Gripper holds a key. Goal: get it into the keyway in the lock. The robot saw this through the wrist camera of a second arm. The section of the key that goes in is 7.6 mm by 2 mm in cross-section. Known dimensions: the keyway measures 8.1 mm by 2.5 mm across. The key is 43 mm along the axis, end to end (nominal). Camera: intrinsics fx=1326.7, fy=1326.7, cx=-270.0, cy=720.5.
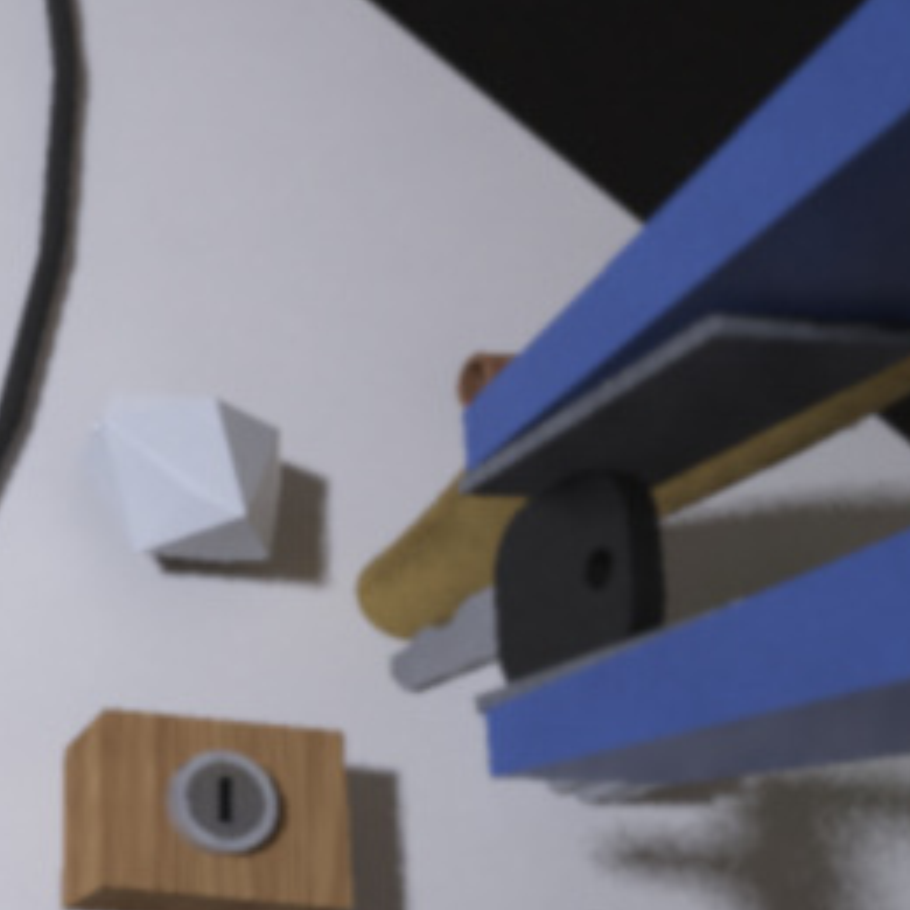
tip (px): (398, 666)
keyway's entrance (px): (225, 800)
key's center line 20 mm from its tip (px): (494, 623)
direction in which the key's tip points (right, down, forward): [-0.02, 0.19, 0.98]
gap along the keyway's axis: 66.8 mm
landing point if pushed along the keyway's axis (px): (197, 798)

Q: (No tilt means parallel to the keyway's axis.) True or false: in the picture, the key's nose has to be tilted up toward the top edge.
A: False

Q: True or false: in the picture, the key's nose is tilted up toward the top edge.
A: True
